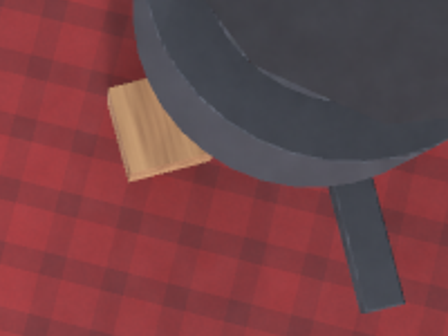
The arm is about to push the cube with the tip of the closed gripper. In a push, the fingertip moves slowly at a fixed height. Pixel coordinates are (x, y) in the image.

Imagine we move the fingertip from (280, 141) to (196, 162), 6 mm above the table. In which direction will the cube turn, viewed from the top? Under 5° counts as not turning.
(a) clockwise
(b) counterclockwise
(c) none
a

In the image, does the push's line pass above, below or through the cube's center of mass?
Below it
